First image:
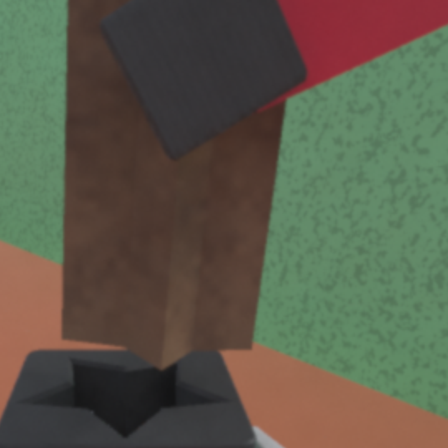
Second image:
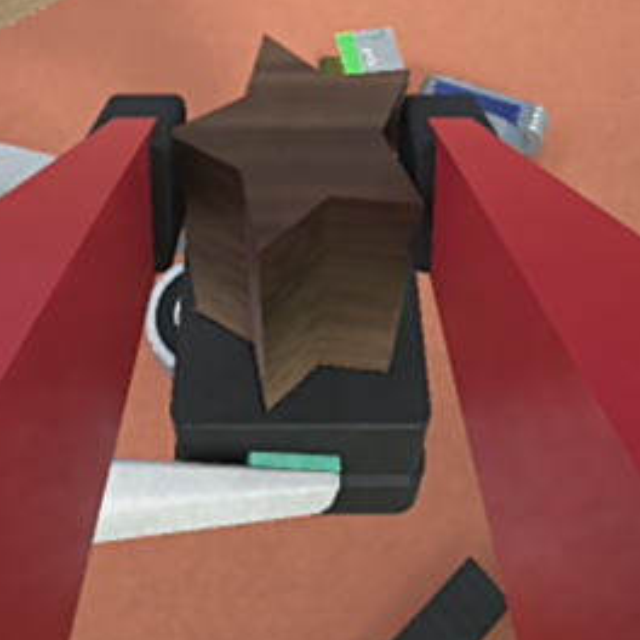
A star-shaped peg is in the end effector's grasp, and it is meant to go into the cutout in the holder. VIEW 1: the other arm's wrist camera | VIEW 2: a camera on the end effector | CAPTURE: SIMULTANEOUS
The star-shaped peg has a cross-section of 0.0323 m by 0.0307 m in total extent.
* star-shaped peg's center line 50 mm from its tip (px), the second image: (304, 136)
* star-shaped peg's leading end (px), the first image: (156, 335)
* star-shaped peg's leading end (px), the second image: (300, 311)
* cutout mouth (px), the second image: (300, 310)
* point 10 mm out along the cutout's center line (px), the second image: (300, 281)
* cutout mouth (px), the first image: (125, 388)
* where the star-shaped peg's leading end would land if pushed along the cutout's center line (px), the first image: (155, 387)

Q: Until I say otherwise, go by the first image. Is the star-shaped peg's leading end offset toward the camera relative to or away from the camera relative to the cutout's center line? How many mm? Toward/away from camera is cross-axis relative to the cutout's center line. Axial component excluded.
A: 0 mm
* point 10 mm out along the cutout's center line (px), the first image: (124, 335)

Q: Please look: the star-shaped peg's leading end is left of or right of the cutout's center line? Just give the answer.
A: right

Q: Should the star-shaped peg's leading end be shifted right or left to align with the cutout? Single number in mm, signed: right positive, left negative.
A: -5
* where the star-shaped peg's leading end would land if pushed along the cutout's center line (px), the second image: (300, 339)
